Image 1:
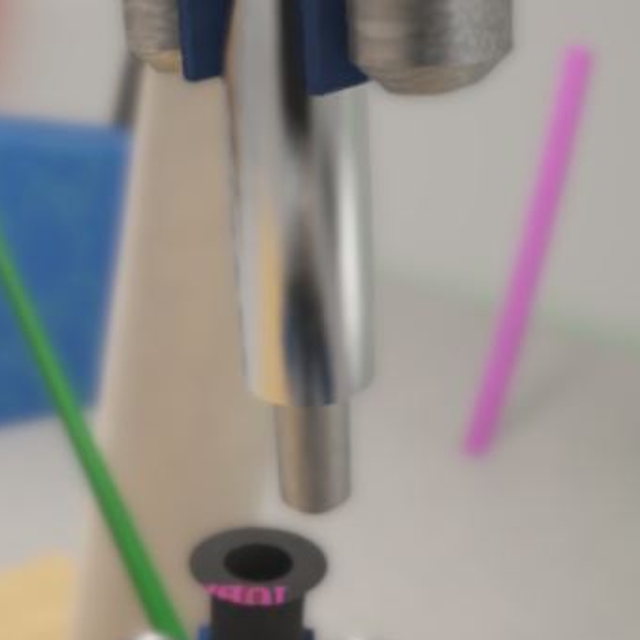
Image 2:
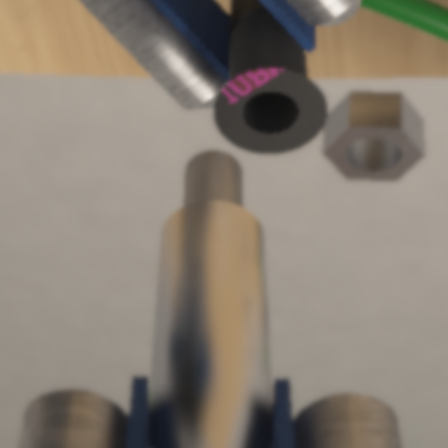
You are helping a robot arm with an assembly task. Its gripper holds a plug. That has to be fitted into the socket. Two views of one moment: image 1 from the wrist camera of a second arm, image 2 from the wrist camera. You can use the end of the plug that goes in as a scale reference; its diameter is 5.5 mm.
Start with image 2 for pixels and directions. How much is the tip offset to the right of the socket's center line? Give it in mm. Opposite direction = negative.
-5.7
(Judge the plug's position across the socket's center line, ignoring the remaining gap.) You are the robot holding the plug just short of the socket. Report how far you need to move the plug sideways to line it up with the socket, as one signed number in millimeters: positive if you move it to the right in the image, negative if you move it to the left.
+5.7 mm
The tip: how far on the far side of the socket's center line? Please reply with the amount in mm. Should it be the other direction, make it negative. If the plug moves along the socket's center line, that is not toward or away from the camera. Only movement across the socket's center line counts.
-0.4
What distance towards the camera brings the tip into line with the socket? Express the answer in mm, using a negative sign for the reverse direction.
-0.4
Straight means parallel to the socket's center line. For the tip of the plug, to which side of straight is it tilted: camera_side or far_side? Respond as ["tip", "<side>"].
["tip", "far_side"]
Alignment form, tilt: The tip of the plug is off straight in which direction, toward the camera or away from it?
The tip is off straight by 7° away from the camera.
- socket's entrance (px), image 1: [258, 562]
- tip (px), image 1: [315, 500]
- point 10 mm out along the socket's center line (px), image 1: [260, 459]
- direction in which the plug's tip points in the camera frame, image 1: [0.06, 0.97, 0.25]
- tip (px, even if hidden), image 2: [213, 168]
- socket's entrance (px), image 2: [270, 112]
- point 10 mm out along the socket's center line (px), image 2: [273, 180]
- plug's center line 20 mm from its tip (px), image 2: [211, 310]
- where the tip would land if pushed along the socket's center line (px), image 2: [214, 110]
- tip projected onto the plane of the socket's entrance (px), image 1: [310, 591]
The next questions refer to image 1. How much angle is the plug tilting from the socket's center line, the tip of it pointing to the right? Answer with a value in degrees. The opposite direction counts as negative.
5
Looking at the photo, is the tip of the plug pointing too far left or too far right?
It's pointing too far right.
